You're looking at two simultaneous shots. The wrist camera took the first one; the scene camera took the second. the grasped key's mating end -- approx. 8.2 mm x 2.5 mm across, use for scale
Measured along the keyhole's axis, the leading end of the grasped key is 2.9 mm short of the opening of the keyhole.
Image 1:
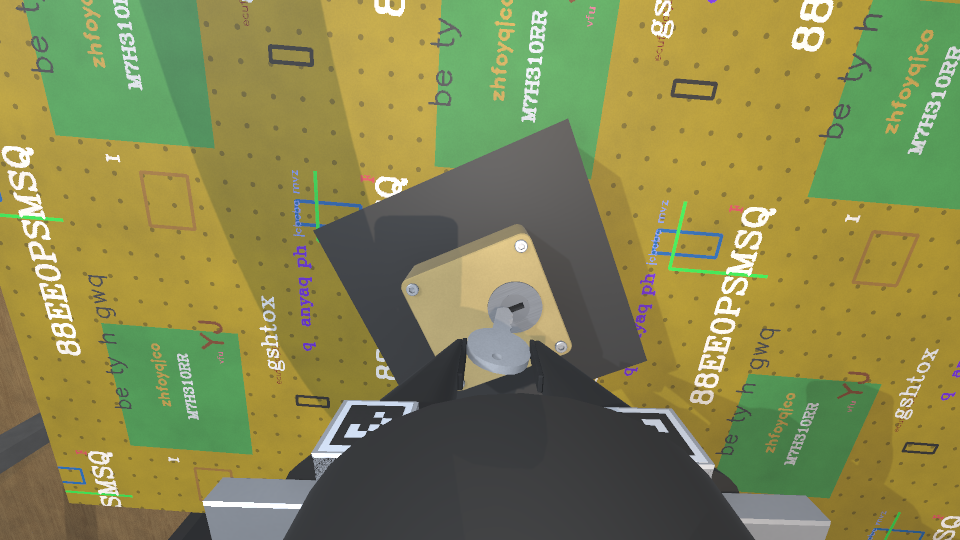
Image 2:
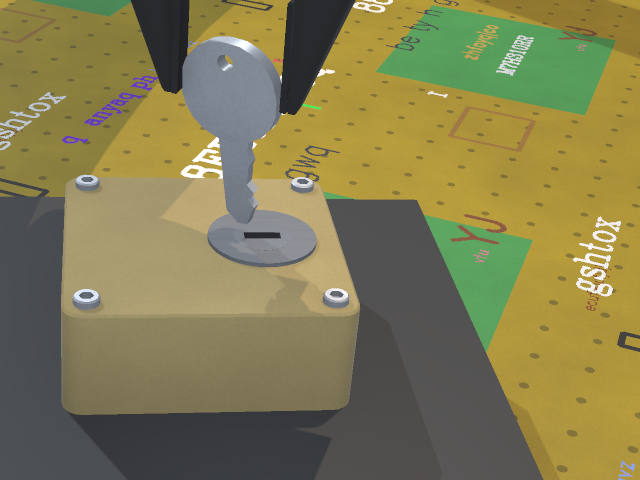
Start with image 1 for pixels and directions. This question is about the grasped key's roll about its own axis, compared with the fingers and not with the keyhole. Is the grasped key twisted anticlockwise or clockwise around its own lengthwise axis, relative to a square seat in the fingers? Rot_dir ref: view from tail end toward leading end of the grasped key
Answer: Clockwise

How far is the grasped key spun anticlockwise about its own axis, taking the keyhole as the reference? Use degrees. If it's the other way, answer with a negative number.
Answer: -34

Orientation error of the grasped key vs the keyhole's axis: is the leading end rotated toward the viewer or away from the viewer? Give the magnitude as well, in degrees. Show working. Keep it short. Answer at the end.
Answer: Leading end at (505, 310)
30 mm back along its center line: (499, 343)
If it were straight, that would be at (509, 339)
The difference has a component of 2.5 px away from the viewer
At about 2.28 px/mm, that's 2.5 / 2.28 = 1.1 mm
Its tail end leans asin(1.1 / 30) = 2° that way, so its leading end points toward the viewer
=> Toward, 2 degrees

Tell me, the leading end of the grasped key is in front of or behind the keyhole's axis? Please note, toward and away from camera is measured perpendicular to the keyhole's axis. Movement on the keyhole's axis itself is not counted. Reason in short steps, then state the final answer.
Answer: Image 1: leading end at (505, 310), keyhole at (515, 308)
Image 2: leading end at (245, 221), keyhole at (262, 235)
Let g be the gap along the axis, d the offset away from image 1's camera, and s the offset to the right in image 1
s ≈ -4.5 mm
In image 1 it looks 0.1 mm out along the axis: 0.39 g + 0.92 d + 0.03 s = 0.1
In image 2 it looks 3.2 mm out along the axis: 0.87 g - 0.49 d - 0.03 s = 3.2
Solving: g = 3.0 mm, d = -1.0 mm
=> In front

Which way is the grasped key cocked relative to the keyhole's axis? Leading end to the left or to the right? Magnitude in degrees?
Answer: Right, 8 degrees

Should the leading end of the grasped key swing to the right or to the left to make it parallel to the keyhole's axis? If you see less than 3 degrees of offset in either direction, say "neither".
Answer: Left

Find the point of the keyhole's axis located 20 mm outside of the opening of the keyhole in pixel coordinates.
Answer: (518, 326)

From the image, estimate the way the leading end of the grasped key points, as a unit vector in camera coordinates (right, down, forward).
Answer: [0.15, -0.34, 0.93]

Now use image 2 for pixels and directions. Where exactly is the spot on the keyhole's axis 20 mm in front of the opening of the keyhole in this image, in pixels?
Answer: (268, 161)

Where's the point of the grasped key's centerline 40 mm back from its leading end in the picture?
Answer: (229, 68)

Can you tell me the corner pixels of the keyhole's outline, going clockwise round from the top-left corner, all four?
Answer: (243, 232), (279, 232), (281, 238), (244, 238)

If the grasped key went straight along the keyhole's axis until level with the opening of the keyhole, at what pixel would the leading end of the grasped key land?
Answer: (244, 231)

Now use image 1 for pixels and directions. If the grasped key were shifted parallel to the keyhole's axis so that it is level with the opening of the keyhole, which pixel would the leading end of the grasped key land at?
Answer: (505, 307)
